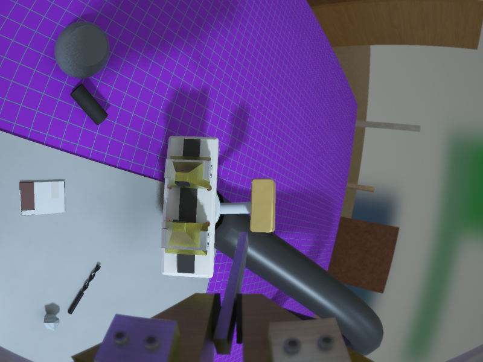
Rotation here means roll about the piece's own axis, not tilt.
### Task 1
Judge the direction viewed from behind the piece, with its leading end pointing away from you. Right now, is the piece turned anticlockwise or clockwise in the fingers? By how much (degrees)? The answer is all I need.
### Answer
7° anticlockwise
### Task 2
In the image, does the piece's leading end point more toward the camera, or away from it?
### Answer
away
